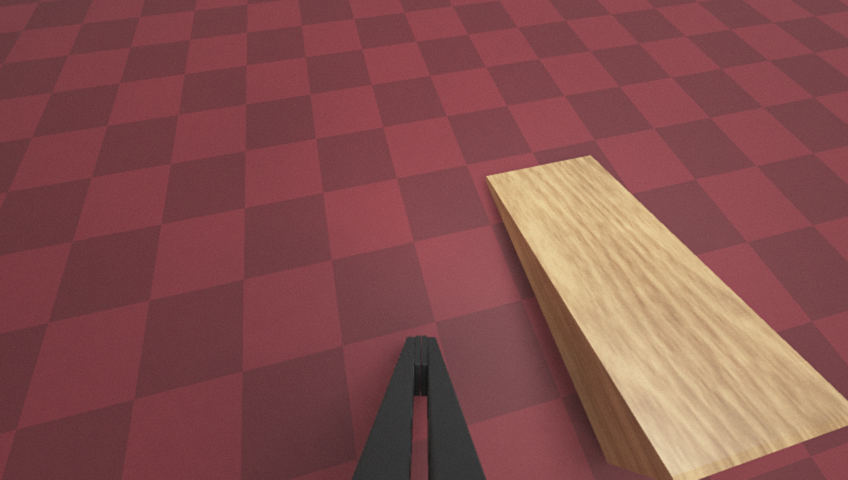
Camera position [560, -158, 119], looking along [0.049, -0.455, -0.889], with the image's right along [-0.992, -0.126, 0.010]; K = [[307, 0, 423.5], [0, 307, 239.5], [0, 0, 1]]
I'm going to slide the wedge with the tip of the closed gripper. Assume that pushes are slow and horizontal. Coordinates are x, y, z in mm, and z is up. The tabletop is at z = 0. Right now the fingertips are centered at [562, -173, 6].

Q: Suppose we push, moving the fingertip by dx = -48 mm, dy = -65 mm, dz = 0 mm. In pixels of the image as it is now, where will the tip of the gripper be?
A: [549, 210]

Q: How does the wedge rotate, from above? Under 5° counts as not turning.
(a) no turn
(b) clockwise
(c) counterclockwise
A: b
